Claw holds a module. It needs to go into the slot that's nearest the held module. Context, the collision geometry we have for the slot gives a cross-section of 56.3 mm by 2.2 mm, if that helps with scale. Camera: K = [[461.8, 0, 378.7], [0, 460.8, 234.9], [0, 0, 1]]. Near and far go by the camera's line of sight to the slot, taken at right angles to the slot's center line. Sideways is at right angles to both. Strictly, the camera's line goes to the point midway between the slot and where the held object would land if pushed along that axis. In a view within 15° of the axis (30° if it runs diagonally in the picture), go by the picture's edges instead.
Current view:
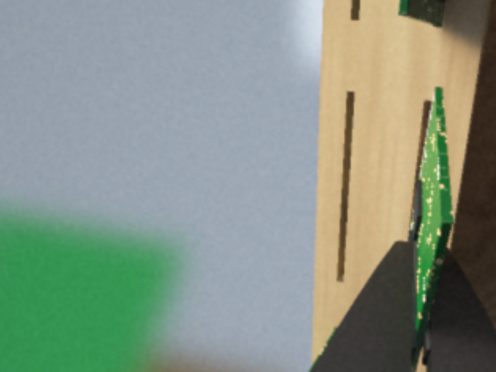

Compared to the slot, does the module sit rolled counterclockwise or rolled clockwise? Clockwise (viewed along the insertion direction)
clockwise

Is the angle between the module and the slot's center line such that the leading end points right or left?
left

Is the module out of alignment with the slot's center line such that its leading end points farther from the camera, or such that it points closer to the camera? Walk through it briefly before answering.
Leading end at (419, 196)
30 mm back along its center line: (417, 285)
If it were straight, that would be at (390, 243)
The difference has a component of 26.5 px farther from the camera
At about 4.65 px/mm, that's 26.5 / 4.65 = 5.7 mm
Its tail end leans asin(5.7 / 30) = 11° that way, so its leading end points closer to the camera
Answer: closer

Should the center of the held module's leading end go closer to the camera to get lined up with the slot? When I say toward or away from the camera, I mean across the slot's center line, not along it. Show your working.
Leading end at (419, 196), slot at (415, 206)
Gap along the axis ≈ 11.3 mm
Pushed straight in, it lands at (426, 184)
Its miss has a component of 24.5 px closer to the camera
Scale that way ≈ 3.52 px/mm
Offset = 24.5 / 3.52 = 7.0 mm
Answer: no

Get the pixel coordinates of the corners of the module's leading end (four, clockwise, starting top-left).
(434, 89), (441, 90), (407, 275), (402, 274)

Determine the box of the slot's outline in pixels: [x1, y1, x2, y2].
[401, 100, 432, 295]

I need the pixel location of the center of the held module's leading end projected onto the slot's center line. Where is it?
(407, 220)
